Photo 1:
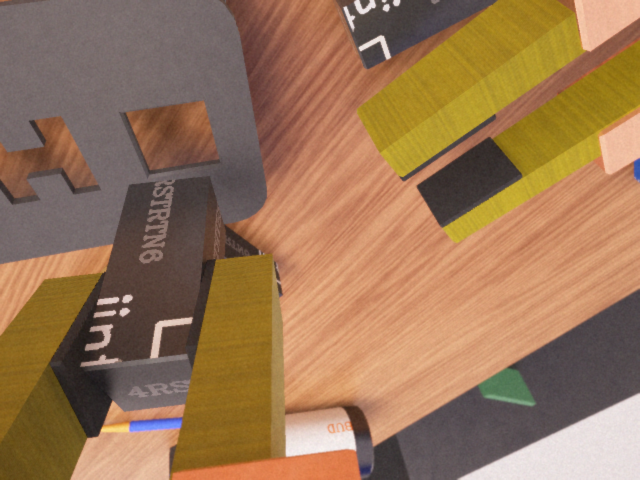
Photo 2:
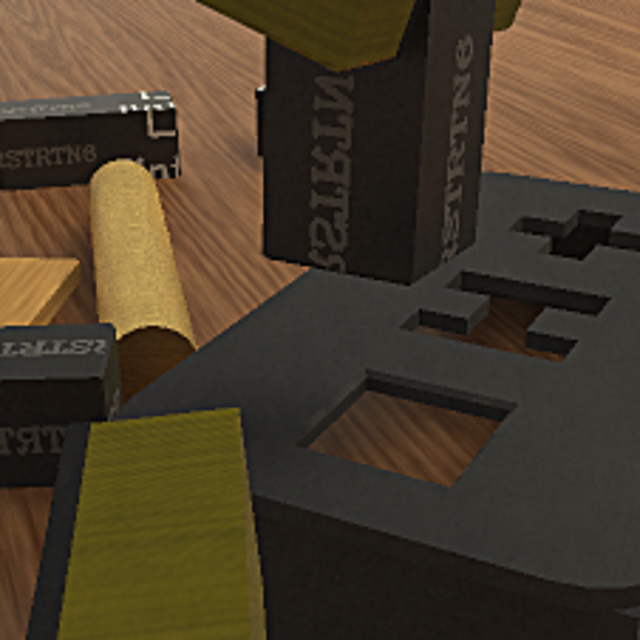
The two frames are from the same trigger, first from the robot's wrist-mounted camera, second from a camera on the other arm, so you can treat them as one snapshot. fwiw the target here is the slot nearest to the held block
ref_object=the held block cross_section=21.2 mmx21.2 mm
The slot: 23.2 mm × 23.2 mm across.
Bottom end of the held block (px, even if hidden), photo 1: [180, 207]
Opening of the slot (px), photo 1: [175, 141]
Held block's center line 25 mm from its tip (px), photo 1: [170, 277]
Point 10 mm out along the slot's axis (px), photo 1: [175, 160]
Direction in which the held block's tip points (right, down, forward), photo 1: [-0.11, -0.74, 0.67]
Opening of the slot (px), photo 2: [404, 422]
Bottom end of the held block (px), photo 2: [371, 253]
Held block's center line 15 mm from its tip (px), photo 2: [376, 141]
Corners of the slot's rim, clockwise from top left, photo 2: [292, 441], [367, 371], [511, 405], [449, 482]
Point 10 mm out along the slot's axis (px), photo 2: [406, 359]
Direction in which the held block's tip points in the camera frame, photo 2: [-0.03, 0.92, 0.39]
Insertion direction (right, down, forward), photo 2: [0.01, 0.89, 0.46]
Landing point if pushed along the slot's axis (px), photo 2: [369, 415]
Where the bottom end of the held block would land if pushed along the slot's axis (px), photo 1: [180, 155]
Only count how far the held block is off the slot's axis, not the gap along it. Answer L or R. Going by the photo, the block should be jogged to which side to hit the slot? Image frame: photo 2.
R
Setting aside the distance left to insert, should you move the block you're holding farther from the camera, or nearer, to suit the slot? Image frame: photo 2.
Nearer
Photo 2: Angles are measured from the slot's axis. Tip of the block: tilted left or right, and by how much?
Left by 2°
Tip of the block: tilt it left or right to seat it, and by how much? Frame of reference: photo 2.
Right by 2°
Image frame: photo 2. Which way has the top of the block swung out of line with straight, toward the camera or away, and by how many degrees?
Away from the camera, 5°
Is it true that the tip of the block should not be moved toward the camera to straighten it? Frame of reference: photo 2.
Yes
